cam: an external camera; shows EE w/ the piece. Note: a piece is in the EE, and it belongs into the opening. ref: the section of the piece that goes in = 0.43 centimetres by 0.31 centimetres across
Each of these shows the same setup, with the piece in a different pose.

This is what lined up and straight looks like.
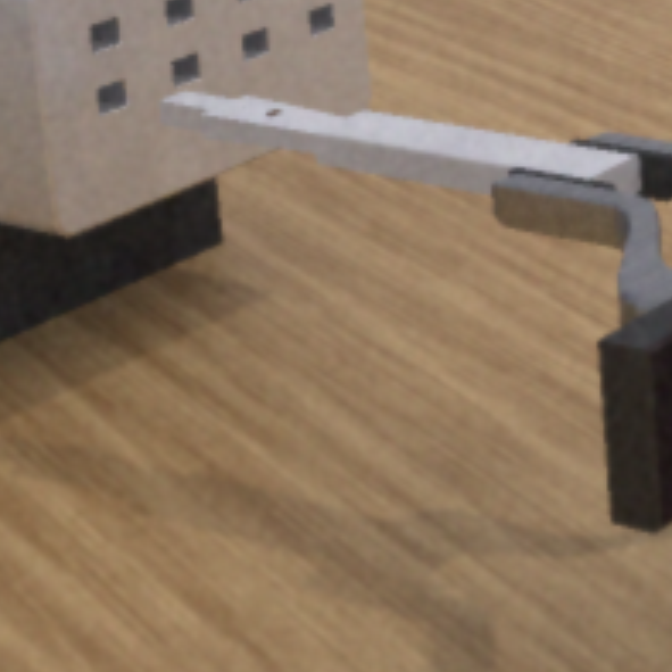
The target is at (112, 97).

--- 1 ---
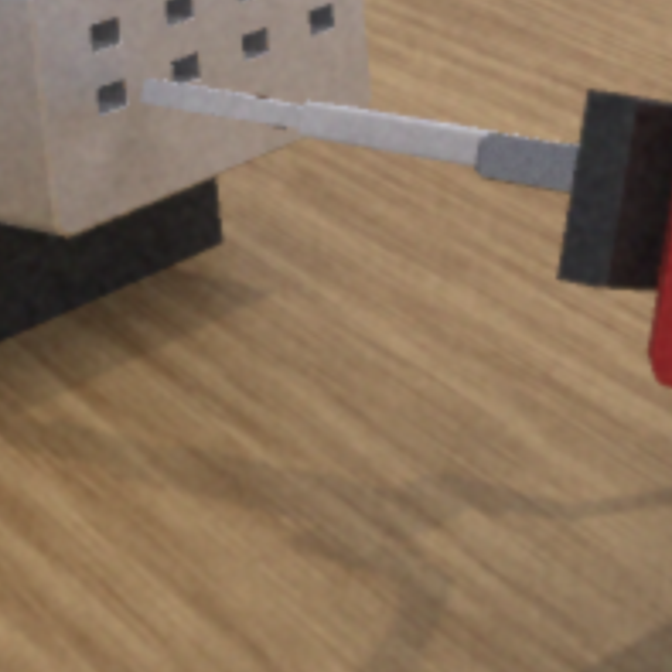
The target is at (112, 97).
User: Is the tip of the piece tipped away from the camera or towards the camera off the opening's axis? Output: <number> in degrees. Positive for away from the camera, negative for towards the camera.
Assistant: -2
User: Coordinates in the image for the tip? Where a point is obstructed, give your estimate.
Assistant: (153, 91)
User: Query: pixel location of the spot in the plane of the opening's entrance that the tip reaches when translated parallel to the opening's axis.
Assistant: (135, 88)
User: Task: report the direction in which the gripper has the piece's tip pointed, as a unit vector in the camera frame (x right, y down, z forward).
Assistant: [-0.87, -0.10, 0.48]

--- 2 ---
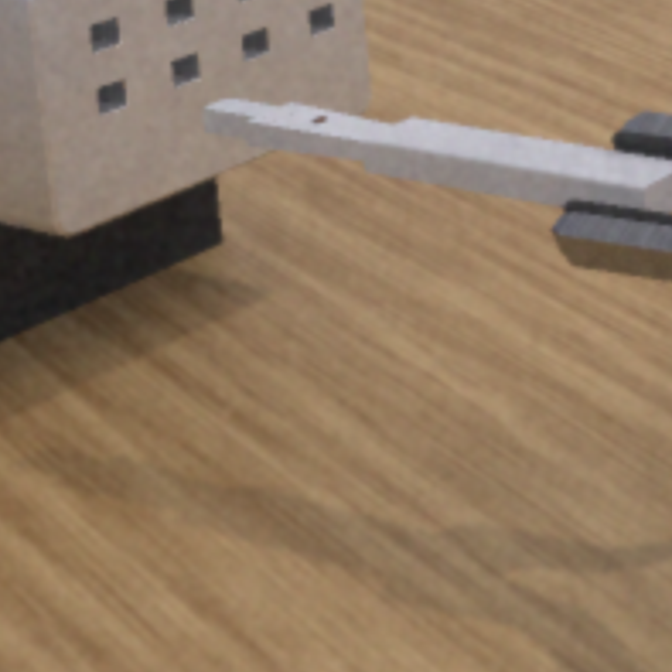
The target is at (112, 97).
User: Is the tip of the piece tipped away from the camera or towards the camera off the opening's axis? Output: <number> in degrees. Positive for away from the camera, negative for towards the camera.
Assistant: 0
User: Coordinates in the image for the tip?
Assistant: (215, 114)
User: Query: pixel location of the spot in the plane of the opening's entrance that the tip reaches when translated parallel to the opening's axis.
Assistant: (111, 96)
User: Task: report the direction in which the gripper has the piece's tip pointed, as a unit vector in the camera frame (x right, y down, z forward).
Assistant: [-0.85, -0.09, 0.51]

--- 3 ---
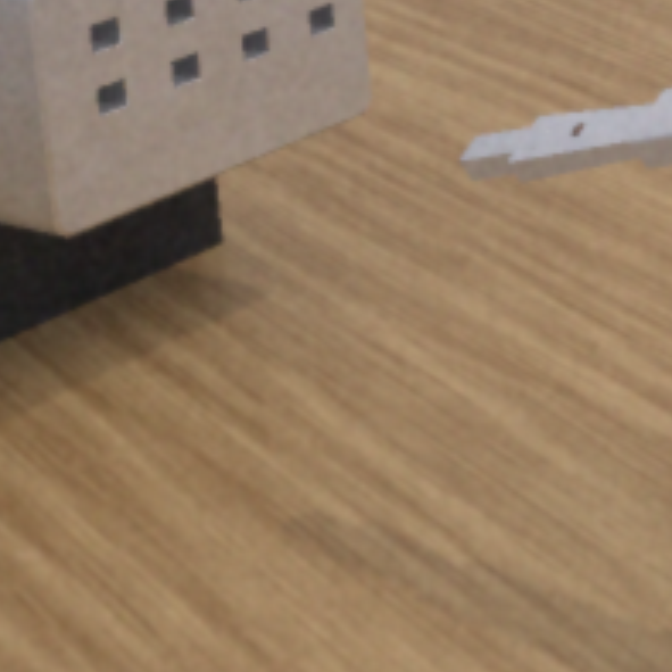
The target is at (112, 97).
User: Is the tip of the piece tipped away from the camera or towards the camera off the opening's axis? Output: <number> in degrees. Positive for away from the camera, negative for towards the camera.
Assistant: +7
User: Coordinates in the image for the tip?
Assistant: (473, 158)
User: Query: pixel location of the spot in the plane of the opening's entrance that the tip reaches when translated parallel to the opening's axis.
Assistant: (118, 97)
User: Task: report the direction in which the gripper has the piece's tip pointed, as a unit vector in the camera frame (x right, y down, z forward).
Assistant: [-0.81, 0.17, 0.57]

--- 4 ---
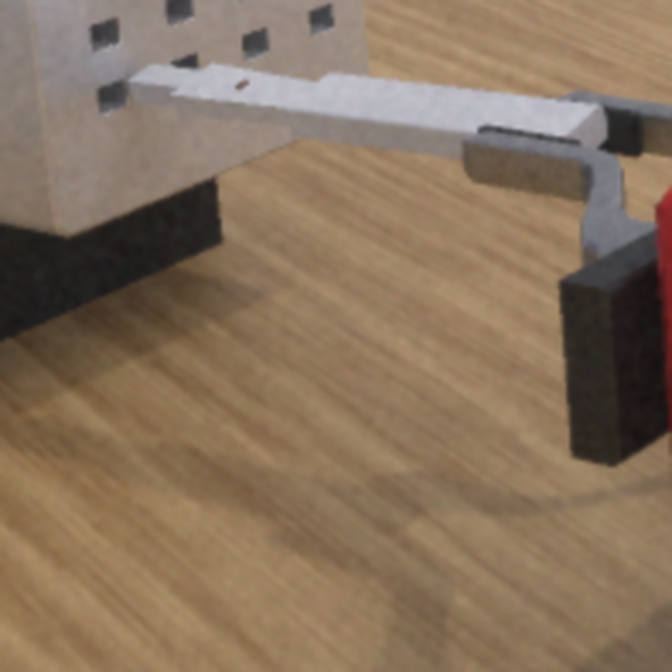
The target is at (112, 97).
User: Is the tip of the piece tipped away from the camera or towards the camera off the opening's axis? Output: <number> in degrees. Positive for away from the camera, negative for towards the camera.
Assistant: -2
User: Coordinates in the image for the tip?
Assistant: (141, 83)
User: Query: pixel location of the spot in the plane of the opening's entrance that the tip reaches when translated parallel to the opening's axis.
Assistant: (135, 82)
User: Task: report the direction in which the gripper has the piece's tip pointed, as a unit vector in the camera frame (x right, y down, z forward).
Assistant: [-0.87, -0.07, 0.49]

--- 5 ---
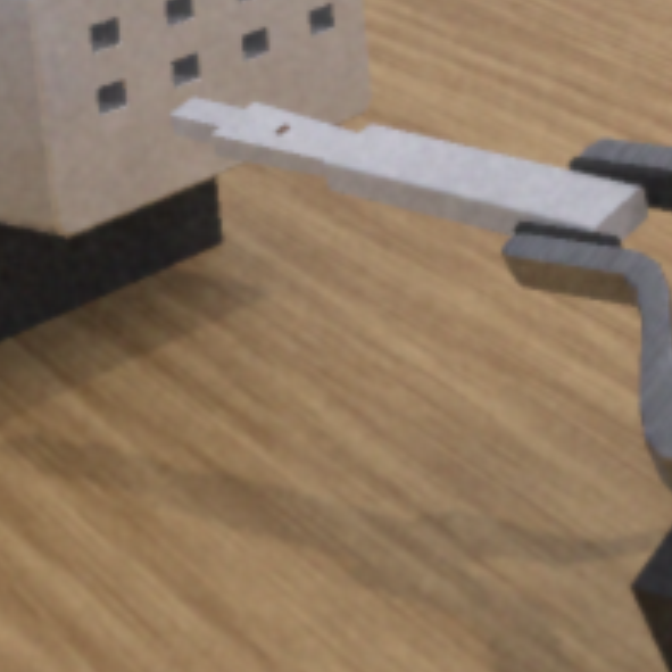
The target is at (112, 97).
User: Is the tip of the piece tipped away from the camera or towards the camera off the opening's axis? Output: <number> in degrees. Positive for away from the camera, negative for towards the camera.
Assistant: 0
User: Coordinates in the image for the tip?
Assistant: (183, 116)
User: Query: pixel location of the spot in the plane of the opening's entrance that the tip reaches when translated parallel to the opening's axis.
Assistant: (118, 104)
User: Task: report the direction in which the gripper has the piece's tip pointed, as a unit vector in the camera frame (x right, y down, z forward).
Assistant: [-0.84, -0.14, 0.52]

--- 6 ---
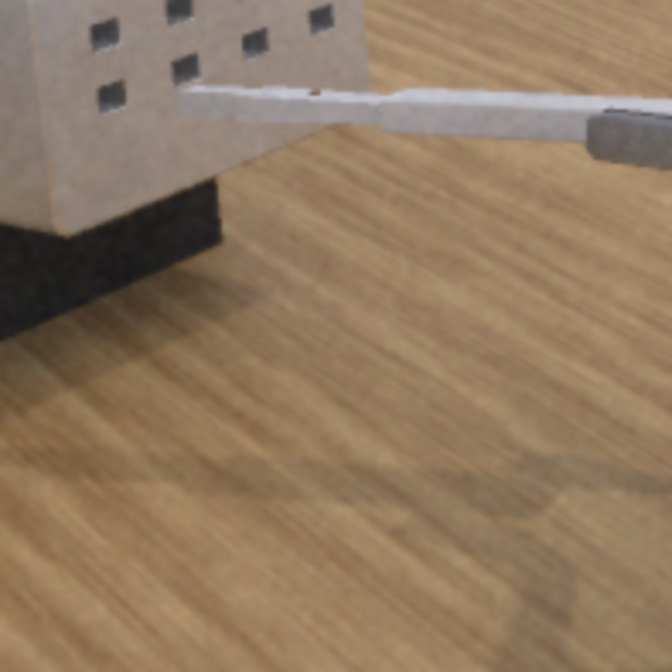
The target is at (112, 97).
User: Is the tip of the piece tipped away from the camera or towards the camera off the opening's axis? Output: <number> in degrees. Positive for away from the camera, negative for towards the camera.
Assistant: -15
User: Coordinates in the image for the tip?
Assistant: (186, 100)
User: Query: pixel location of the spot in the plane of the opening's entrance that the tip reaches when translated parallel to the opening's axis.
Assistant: (103, 86)
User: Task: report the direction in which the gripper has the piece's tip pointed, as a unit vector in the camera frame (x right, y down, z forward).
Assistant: [-0.97, -0.02, 0.26]

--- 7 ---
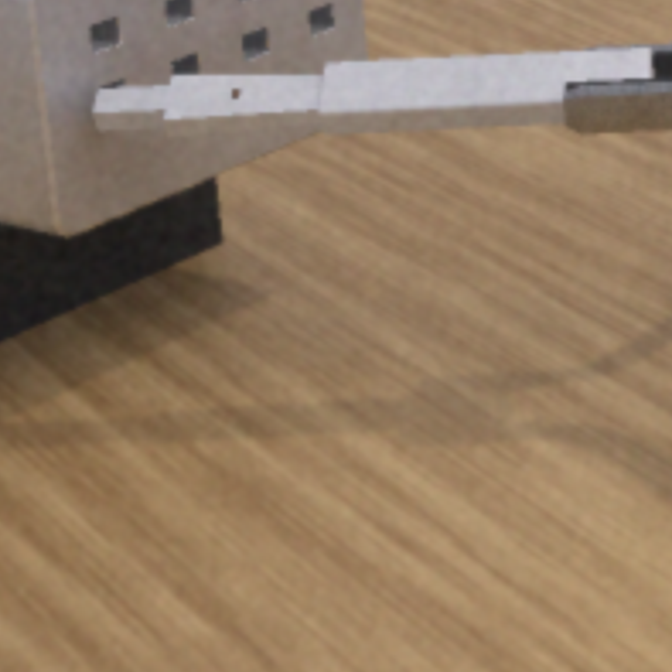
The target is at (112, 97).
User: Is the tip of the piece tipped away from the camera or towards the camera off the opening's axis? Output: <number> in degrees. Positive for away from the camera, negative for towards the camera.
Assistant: -32
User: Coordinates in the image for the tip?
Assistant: (97, 109)
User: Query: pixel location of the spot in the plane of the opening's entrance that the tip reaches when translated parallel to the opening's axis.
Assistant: (88, 108)
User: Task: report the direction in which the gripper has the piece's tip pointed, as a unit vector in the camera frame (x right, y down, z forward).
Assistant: [-1.00, 0.05, -0.04]
